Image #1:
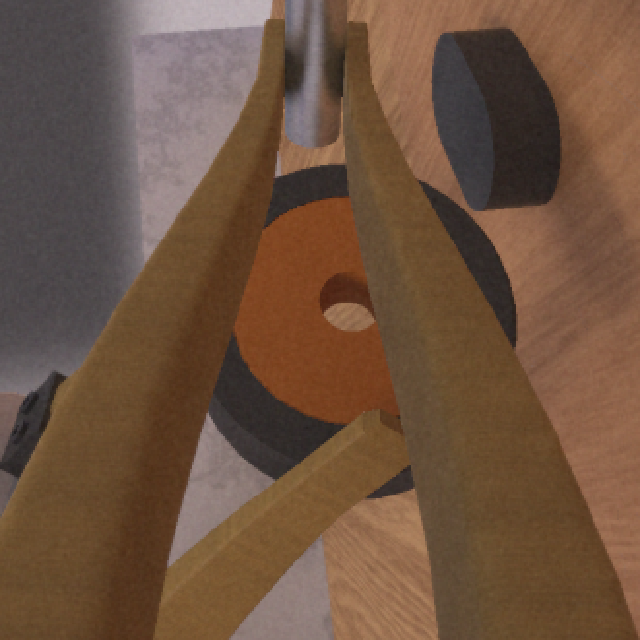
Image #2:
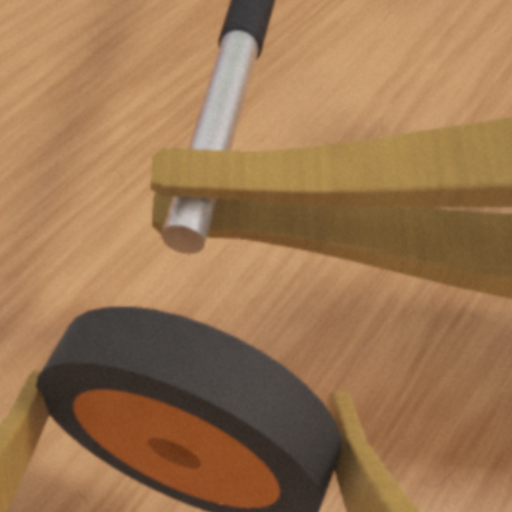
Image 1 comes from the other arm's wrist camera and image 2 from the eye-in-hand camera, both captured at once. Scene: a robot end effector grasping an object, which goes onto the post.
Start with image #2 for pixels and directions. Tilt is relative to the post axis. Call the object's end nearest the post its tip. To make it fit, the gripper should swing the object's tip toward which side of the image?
Left
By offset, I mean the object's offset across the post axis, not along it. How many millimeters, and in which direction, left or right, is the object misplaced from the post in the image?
10.4 mm, right
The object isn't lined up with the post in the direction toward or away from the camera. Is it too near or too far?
Too far
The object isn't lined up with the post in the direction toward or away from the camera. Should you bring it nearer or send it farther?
Nearer
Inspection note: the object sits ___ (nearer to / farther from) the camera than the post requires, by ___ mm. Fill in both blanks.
Farther from, 5.7 mm
